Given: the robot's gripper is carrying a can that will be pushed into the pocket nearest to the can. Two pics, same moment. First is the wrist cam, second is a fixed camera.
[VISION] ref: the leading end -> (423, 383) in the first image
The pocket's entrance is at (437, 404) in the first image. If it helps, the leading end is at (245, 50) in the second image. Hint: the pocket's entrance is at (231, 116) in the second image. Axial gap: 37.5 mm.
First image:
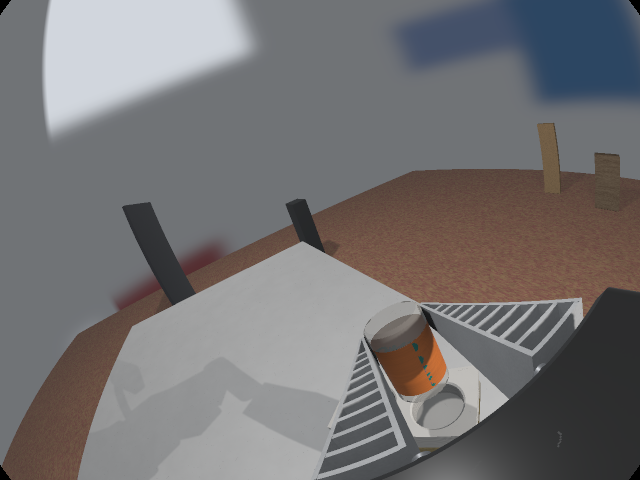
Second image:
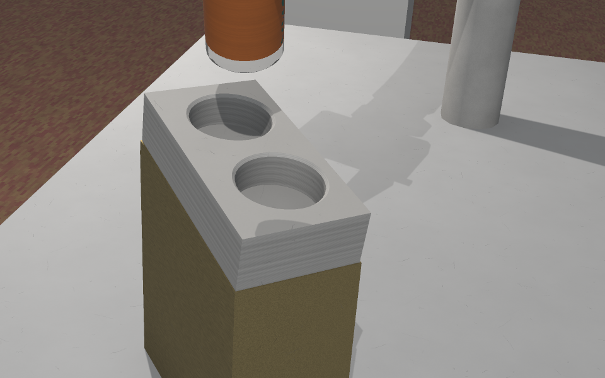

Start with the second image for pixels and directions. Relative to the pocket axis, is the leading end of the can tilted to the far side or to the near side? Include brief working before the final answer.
Leading end at (245, 50)
20 mm back along its center line: (244, 16)
If it were straight, that would be at (249, 11)
The difference has a component of 3.9 px to the near side
At about 0.91 px/mm, that's 3.9 / 0.91 = 4.3 mm
Its rear end leans asin(4.3 / 20) = 12° that way, so its leading end points to the far side
=> far side
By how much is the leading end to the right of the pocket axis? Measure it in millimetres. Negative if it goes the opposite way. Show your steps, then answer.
Leading end at (245, 50), pocket at (231, 116)
Gap along the axis ≈ 37.5 mm
Pushed straight in, it lands at (237, 118)
Its miss has a component of 6.4 px right
Scale that way ≈ 2.01 px/mm
Offset = 6.4 / 2.01 = 3.2 mm
=> 3.2
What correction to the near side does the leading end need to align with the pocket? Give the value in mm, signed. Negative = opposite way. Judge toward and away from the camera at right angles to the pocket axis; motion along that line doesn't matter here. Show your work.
The second image: leading end at (245, 50), pocket at (231, 116)
The first image: leading end at (423, 383), pocket at (437, 404)
Let g be the gap along the axis, d the offset away from the second image's camera, and s the offset to the right in the second image
s ≈ 3.2 mm
In the second image it looks 31.4 mm out along the axis: 0.86 g + 0.51 d = 31.4
In the first image it looks 17.7 mm out along the axis: 0.49 g - 0.68 d - 0.55 s = 17.7
Solving: g = 37.5 mm, d = -1.6 mm
=> -1.6
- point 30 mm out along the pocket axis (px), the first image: (430, 386)
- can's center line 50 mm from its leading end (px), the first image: (395, 327)
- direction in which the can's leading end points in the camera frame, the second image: [-0.03, 0.67, 0.74]
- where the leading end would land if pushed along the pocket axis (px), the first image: (433, 407)
